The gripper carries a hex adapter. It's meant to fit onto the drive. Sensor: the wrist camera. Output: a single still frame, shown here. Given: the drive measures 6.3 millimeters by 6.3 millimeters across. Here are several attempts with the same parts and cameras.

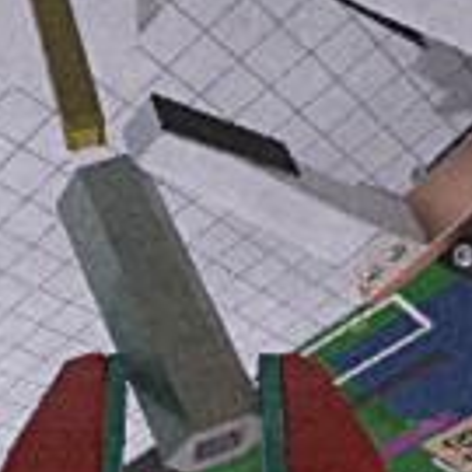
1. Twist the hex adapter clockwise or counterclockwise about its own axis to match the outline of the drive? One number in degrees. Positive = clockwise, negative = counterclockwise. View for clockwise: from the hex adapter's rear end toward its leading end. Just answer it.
0
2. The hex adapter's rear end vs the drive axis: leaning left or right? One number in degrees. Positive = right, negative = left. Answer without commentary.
7
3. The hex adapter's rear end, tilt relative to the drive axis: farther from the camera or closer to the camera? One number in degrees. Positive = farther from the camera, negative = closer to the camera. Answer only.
8
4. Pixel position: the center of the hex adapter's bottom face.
x=103, y=189
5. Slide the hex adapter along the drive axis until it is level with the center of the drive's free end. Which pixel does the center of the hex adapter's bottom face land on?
x=85, y=126
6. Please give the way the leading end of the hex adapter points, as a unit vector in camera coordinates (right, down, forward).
[-0.37, -0.84, 0.39]
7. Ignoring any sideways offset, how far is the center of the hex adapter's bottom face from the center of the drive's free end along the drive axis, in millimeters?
13.6 mm

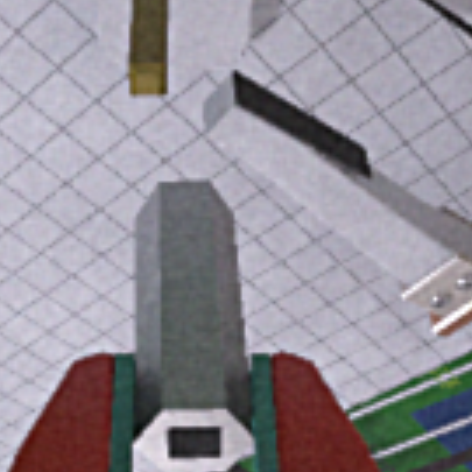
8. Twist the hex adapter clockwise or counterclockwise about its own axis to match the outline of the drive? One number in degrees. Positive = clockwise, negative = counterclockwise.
1
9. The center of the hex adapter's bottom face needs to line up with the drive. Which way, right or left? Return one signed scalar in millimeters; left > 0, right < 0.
6.2
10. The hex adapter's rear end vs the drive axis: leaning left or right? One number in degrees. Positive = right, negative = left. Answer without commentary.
2
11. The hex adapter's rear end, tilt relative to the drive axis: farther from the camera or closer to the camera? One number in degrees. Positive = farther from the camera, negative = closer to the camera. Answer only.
-2
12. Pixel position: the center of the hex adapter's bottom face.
x=184, y=214
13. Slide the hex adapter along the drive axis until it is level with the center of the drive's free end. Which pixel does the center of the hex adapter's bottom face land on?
x=184, y=110
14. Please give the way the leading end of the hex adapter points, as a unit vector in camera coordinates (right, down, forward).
[-0.03, -0.78, 0.62]
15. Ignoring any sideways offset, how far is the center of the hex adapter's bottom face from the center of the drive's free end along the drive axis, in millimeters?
25.3 mm

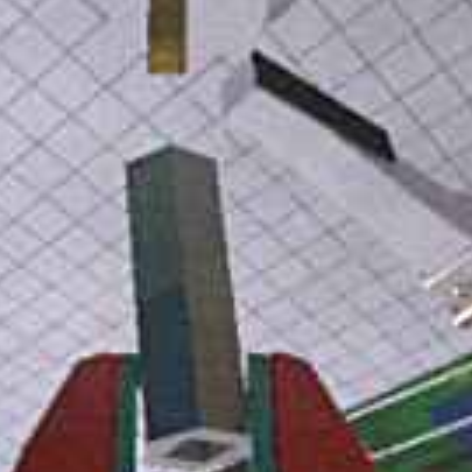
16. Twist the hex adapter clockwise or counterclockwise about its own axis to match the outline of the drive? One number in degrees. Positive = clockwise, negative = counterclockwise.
-32
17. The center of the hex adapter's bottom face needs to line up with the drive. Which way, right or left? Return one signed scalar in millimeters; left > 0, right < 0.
0.6
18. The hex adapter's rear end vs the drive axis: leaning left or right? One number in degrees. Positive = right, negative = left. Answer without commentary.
5
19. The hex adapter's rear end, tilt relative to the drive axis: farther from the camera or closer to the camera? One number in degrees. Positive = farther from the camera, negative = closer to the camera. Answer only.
11
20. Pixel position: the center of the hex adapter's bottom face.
x=169, y=176
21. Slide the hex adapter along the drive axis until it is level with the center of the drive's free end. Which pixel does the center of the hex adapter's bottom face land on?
x=170, y=81
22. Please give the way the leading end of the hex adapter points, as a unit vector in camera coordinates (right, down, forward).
[-0.09, -0.90, 0.42]
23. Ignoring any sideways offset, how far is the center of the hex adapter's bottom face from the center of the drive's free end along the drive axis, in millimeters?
22.8 mm

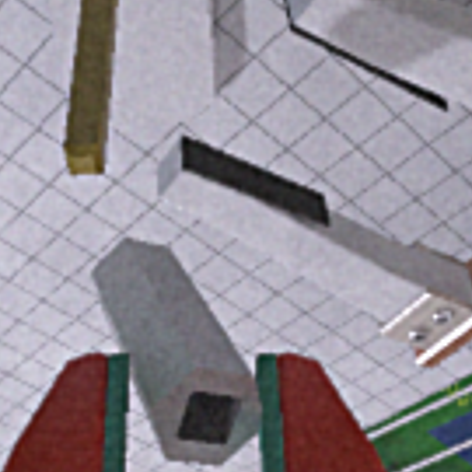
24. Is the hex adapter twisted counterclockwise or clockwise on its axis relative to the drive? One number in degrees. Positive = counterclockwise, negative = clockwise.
-25
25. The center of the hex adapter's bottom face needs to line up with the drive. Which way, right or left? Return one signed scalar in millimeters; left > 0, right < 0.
9.7
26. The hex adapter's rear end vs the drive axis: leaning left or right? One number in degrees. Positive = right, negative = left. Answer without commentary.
12
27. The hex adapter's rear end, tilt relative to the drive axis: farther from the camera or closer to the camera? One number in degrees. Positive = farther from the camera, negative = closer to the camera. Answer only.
-24
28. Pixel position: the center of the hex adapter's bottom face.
x=135, y=279
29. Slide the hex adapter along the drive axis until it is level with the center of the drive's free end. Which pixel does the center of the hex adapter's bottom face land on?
x=139, y=180
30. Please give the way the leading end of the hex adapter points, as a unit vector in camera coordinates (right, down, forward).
[-0.25, -0.50, 0.83]
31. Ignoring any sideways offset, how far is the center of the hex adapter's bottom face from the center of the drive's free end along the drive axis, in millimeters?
23.5 mm

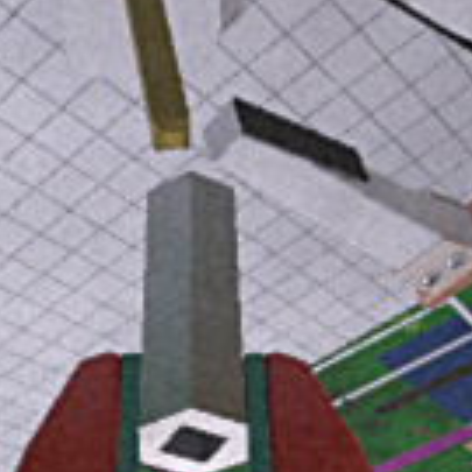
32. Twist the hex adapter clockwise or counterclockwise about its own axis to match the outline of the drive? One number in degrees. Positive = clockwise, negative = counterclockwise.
-27
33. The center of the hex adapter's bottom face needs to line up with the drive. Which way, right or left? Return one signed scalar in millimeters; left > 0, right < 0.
0.6
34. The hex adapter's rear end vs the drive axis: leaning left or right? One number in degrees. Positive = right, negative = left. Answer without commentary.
-8
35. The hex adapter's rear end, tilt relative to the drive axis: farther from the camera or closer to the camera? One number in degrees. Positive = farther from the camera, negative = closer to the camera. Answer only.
-7
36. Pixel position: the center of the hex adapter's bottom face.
x=191, y=207
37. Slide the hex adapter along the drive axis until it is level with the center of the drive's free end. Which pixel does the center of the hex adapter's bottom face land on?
x=173, y=123
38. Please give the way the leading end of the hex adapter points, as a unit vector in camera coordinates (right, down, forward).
[0.00, -0.80, 0.60]
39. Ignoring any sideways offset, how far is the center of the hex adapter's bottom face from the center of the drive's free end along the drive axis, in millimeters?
18.1 mm

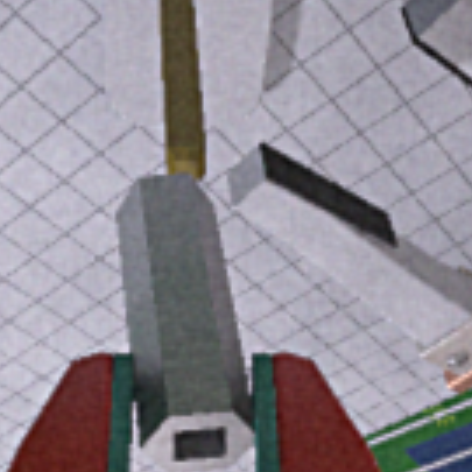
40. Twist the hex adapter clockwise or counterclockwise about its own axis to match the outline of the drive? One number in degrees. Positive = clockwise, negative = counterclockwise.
2
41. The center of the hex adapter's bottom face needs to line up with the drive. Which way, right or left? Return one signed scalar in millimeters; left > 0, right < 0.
-3.6
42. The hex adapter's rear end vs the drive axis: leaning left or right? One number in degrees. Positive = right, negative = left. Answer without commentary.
4
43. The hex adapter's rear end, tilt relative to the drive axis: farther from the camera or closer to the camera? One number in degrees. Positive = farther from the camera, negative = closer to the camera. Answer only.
0
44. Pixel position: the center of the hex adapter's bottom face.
x=164, y=207
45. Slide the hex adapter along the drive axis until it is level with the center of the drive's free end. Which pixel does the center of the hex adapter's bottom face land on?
x=163, y=163
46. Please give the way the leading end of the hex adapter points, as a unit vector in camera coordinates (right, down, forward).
[-0.11, -0.80, 0.58]
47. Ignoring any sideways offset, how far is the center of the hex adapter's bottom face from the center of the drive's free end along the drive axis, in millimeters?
10.0 mm
